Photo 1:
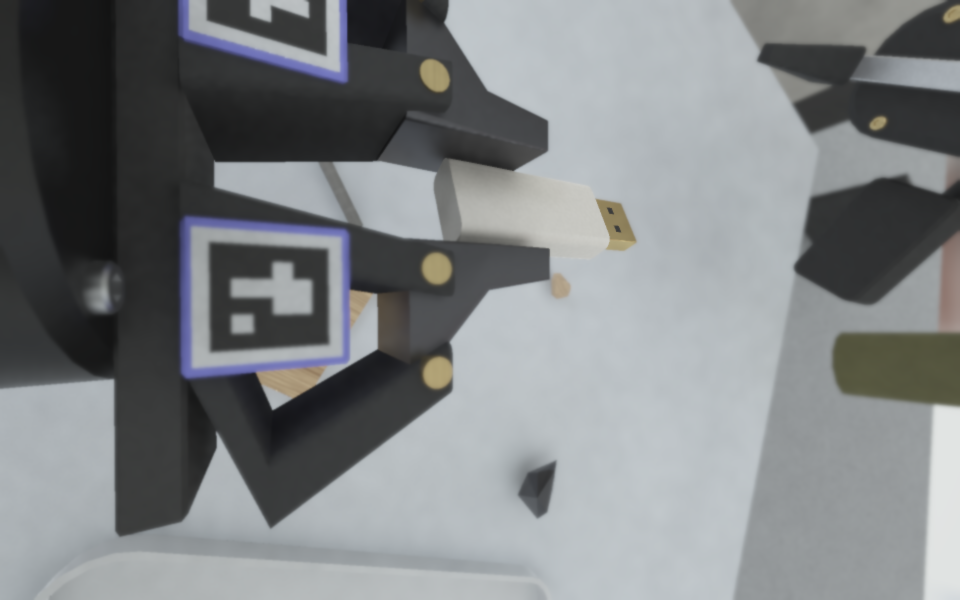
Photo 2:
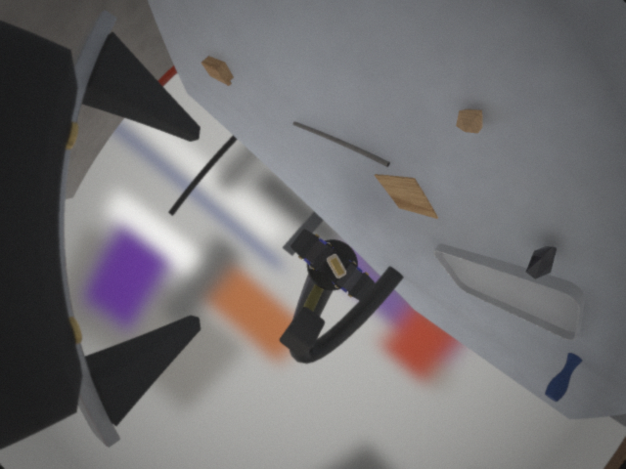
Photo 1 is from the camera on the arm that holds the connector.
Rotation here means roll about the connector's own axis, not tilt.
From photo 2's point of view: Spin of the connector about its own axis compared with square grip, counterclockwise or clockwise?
Clockwise

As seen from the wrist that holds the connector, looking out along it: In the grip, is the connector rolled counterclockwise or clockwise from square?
Counterclockwise

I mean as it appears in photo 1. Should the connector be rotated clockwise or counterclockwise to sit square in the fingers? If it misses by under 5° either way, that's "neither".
Clockwise
